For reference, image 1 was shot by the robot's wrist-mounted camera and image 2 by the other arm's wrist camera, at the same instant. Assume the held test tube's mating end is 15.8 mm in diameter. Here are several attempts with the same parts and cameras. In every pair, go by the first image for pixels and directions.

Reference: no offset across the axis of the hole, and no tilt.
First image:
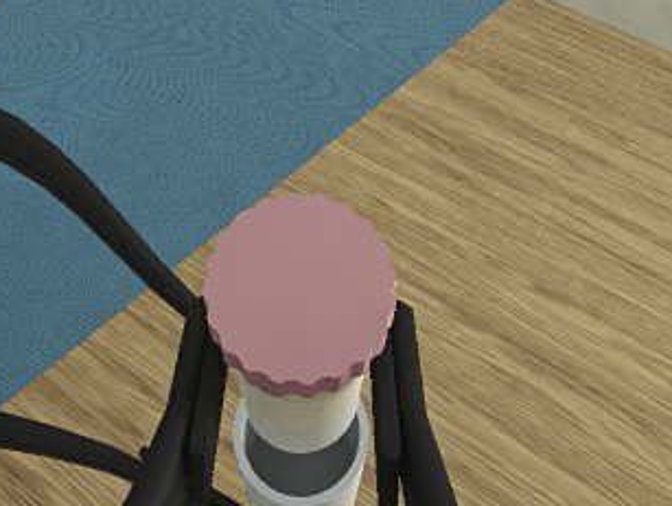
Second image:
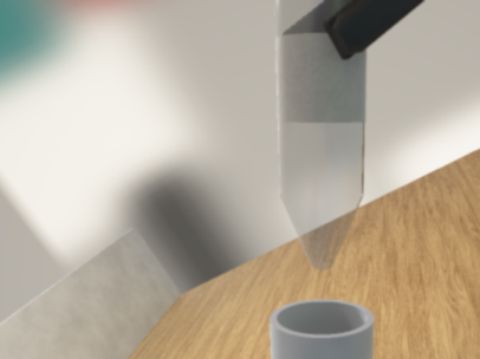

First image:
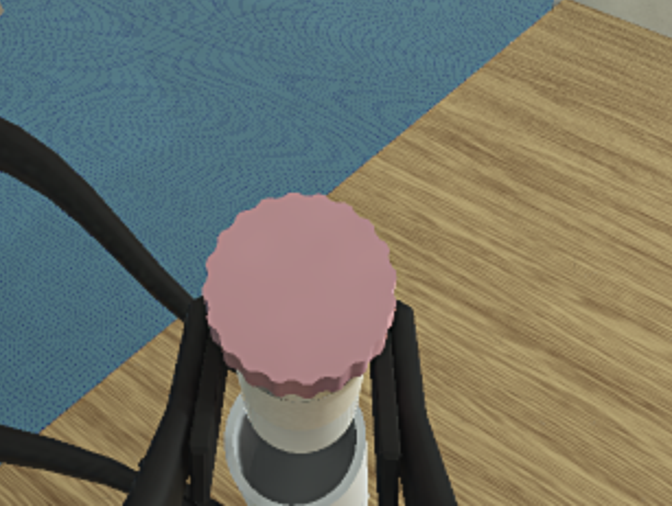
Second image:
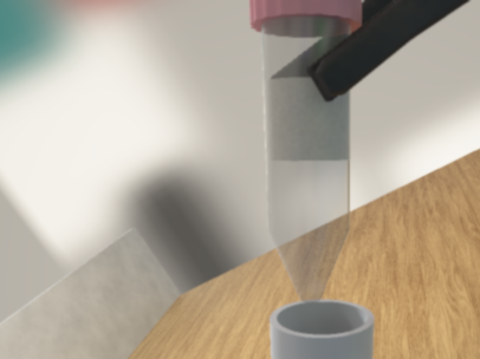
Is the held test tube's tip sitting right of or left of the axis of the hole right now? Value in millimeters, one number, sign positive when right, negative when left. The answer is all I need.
1.1

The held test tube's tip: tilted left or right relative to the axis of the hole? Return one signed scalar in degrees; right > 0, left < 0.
-3

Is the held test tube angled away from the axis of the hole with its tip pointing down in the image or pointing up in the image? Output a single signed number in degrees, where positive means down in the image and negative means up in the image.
-1
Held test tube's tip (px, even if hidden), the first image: (301, 414)
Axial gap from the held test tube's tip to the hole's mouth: 3.7 mm

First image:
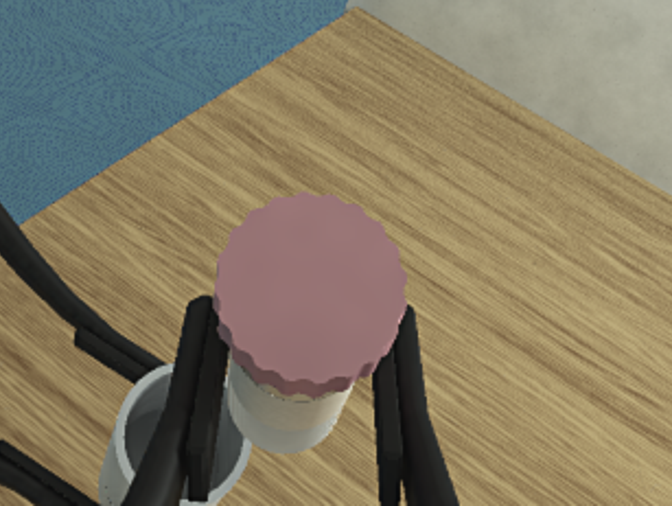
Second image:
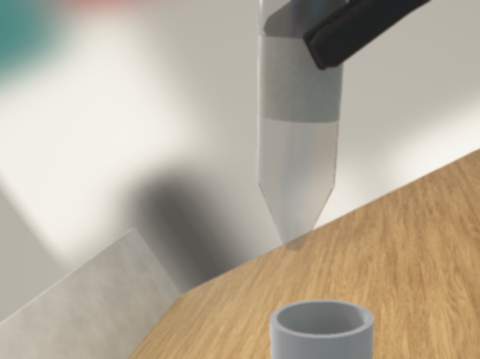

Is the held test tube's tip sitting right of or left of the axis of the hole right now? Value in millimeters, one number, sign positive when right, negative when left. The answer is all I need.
12.3

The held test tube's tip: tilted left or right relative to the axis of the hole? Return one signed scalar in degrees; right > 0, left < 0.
8

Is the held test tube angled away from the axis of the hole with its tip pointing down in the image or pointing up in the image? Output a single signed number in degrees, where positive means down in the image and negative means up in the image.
0
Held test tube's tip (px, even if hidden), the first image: (279, 416)
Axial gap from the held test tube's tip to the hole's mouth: 11.7 mm

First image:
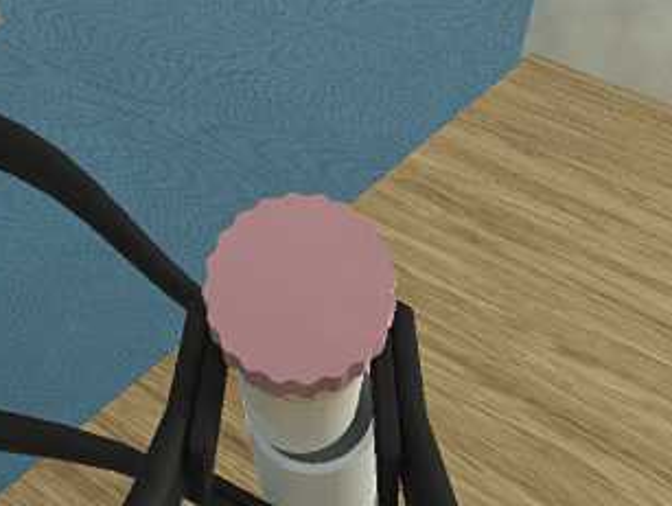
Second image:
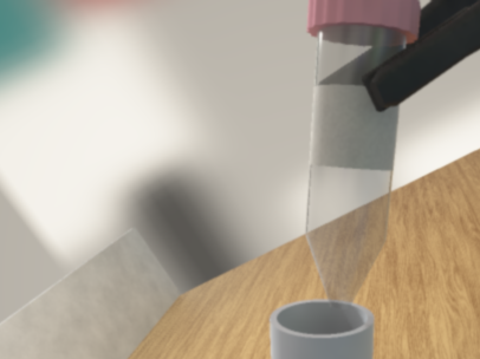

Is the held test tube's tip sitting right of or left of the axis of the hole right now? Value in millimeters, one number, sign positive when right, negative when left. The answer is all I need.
-2.1

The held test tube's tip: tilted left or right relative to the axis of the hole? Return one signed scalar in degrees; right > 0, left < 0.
-1

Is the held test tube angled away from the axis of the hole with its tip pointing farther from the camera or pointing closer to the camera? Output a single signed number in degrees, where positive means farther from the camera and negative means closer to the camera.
5
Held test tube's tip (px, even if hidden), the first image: (301, 414)
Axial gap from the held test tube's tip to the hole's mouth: 2.4 mm

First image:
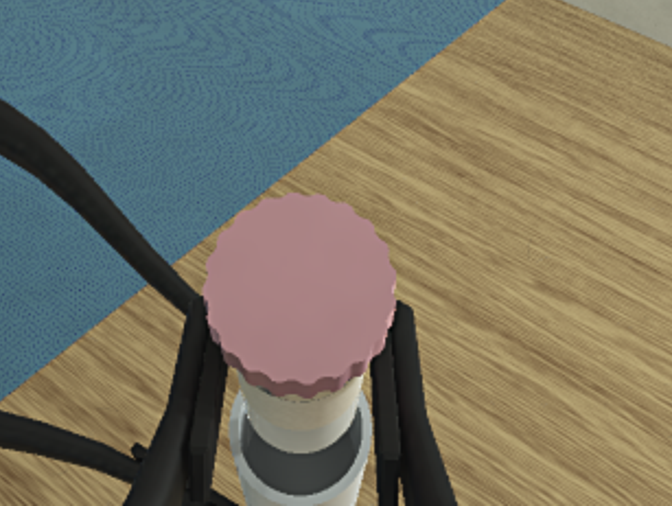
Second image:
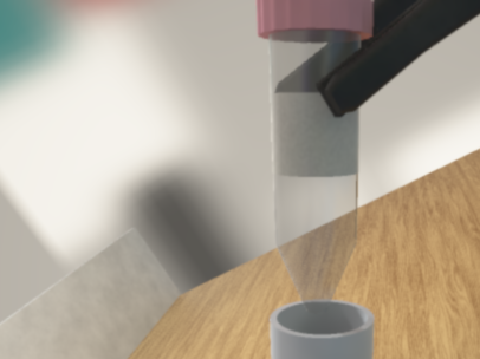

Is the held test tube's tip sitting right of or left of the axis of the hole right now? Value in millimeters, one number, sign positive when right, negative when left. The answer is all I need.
0.1

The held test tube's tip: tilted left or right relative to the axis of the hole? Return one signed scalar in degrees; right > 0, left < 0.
0

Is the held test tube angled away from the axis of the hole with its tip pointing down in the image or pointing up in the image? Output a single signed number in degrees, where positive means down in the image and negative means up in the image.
0
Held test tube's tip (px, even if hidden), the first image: (301, 415)
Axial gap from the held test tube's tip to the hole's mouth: 1.6 mm
